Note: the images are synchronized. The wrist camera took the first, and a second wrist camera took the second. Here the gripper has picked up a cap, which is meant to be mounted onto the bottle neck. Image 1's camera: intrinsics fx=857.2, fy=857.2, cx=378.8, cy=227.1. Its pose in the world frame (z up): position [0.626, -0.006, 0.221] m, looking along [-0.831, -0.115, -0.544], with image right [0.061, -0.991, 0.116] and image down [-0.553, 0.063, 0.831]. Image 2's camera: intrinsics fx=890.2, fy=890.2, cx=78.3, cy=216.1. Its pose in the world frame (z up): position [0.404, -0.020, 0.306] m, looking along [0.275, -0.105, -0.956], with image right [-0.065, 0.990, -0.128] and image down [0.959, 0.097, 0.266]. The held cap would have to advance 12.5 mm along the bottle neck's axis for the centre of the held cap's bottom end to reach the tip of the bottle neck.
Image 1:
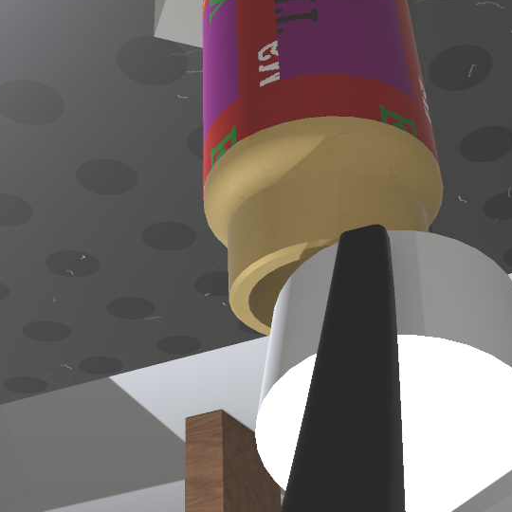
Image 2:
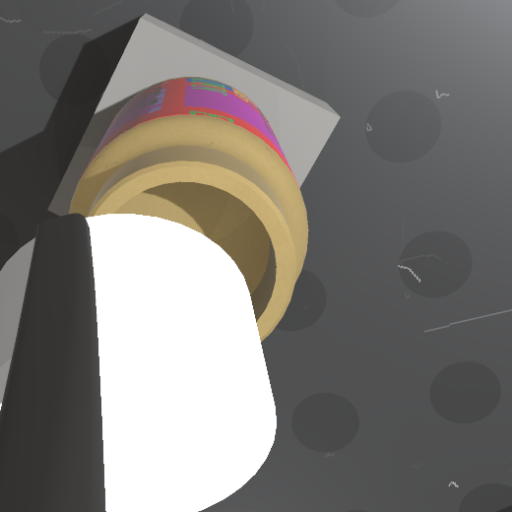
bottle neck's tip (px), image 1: (334, 298)
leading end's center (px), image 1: (398, 330)
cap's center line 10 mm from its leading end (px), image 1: (399, 366)
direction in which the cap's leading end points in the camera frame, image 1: [0.01, -0.59, 0.81]
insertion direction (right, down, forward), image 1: [-0.12, -0.83, 0.54]
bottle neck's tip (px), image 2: (184, 269)
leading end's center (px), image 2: (118, 319)
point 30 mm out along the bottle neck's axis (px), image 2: (181, 326)
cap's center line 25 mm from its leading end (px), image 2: (123, 418)
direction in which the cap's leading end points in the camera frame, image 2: [0.01, -0.59, 0.81]
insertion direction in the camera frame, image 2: [0.13, -0.27, 0.96]
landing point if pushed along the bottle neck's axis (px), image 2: (123, 296)
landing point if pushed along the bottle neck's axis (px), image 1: (391, 277)
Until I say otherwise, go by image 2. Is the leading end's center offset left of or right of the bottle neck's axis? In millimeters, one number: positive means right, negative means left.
-11.5
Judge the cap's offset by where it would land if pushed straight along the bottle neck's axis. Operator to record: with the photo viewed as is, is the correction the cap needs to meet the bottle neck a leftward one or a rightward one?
Rightward
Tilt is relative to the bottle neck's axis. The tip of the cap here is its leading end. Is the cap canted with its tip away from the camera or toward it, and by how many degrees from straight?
Tip toward the camera, 20°
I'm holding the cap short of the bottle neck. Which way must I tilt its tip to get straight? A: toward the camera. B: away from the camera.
B
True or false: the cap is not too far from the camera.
False
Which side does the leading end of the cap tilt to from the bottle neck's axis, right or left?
left
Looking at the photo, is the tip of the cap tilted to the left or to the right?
To the left.
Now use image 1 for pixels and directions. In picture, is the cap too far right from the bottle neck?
Yes
